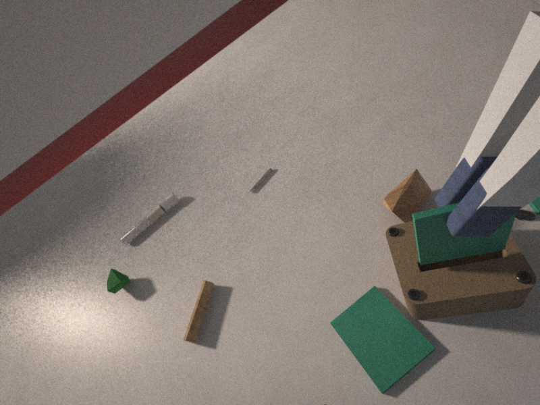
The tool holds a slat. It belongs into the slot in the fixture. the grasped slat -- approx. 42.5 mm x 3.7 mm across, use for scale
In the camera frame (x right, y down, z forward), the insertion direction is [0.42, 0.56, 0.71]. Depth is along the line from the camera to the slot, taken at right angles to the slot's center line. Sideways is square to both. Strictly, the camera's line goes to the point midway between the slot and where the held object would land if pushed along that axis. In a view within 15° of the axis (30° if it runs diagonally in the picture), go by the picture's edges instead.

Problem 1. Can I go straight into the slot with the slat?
Yes. It's lined up and straight, so slide it straight in.

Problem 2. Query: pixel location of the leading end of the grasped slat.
(459, 254)

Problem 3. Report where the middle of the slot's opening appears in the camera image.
(460, 259)

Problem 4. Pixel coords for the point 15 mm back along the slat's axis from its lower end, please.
(460, 242)

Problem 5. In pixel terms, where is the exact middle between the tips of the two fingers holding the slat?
(460, 216)

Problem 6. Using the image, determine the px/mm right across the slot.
2.0

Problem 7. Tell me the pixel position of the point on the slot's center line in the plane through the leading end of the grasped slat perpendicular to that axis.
(460, 254)

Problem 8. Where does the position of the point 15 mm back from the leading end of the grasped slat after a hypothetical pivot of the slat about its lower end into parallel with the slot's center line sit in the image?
(460, 242)

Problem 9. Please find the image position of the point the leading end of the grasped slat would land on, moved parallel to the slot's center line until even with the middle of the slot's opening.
(459, 259)
